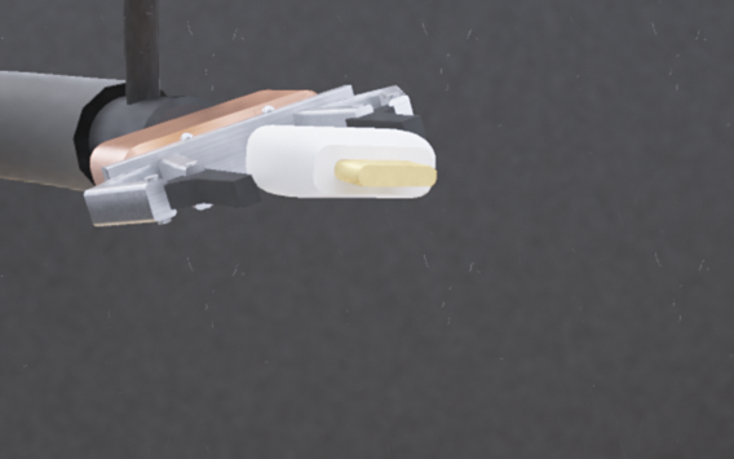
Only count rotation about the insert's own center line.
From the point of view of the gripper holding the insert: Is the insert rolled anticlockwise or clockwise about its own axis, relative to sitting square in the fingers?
Anticlockwise
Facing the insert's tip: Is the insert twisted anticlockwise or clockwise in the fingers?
Clockwise
